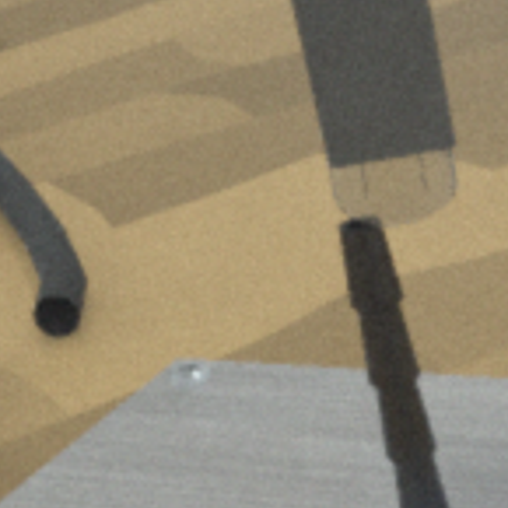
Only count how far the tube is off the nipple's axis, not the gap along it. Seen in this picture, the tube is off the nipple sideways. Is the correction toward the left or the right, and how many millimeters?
Toward the left, 3.7 mm
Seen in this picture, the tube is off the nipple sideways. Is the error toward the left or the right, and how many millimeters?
Toward the right, 3.7 mm
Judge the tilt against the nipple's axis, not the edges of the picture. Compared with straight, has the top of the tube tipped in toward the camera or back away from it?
It has tipped 14.7 degrees in toward the camera.
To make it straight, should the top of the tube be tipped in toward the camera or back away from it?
It should be tipped 14.7 degrees back away from the camera.
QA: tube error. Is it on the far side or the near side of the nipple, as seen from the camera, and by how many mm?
Far side, 2.3 mm
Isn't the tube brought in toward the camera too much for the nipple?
No
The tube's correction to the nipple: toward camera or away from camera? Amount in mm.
Toward camera, 2.3 mm.
